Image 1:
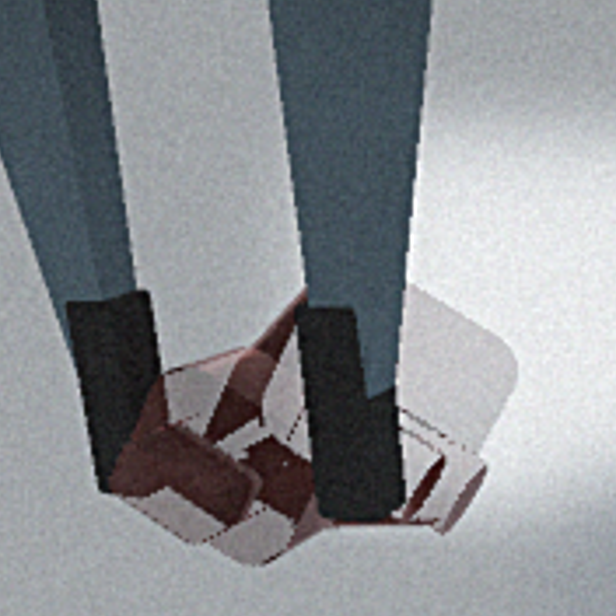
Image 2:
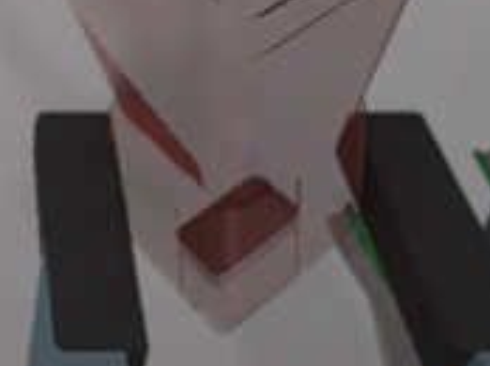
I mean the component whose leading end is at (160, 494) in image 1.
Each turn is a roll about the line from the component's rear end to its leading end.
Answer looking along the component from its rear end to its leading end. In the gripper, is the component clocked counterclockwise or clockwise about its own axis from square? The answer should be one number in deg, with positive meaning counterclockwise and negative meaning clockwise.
+30
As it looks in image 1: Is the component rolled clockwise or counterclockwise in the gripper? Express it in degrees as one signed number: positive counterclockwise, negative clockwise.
-30
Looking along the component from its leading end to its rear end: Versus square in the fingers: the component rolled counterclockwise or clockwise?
Clockwise
